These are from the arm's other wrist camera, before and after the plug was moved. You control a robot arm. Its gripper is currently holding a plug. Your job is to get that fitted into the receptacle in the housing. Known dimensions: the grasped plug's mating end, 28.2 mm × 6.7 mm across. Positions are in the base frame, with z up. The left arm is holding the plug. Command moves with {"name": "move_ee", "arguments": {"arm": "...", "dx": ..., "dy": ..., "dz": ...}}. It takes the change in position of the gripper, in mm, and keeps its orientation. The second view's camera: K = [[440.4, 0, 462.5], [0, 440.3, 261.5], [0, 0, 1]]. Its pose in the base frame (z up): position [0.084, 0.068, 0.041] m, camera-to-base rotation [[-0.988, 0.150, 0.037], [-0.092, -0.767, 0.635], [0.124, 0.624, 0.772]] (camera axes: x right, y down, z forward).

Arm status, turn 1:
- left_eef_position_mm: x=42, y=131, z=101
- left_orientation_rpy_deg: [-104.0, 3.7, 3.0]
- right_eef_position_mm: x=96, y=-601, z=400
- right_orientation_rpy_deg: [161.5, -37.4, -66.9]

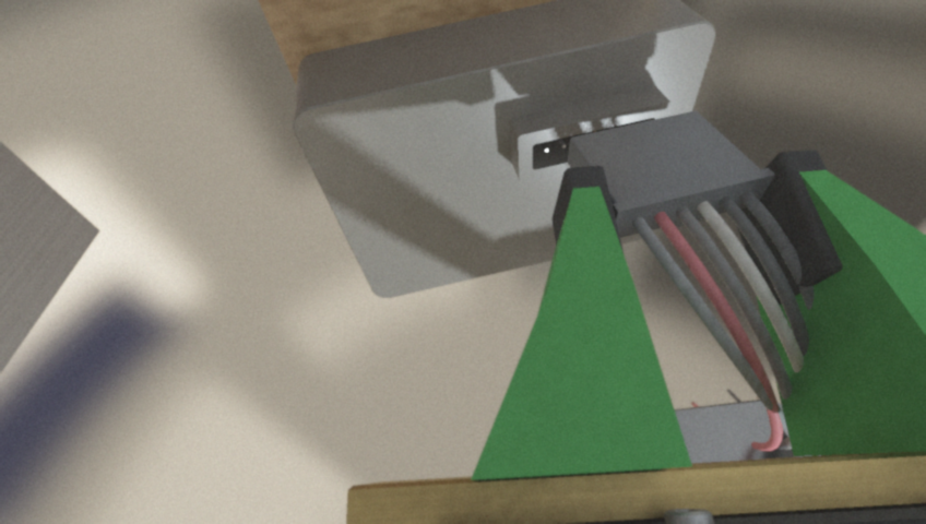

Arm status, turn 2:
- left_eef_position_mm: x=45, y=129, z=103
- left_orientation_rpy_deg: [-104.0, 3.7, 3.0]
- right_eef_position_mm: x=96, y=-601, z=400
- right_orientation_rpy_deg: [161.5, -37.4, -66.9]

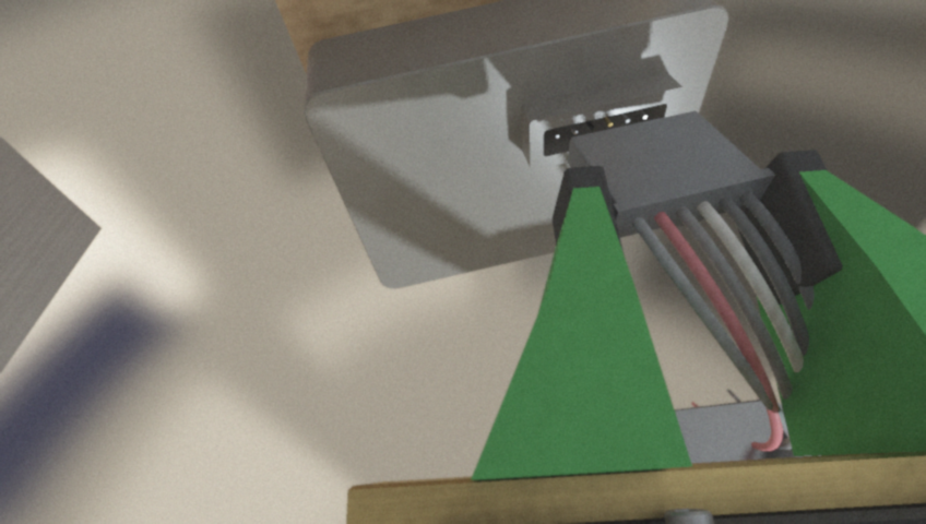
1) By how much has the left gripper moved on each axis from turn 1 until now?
x=3, y=-2, z=2
